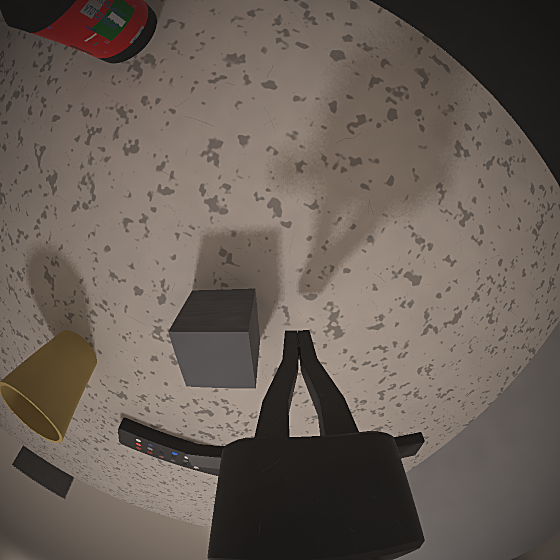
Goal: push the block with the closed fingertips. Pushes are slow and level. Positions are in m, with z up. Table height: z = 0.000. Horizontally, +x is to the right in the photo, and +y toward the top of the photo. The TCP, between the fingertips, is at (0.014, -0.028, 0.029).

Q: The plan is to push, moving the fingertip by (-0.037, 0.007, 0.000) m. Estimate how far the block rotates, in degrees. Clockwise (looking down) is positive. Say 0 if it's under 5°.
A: -10
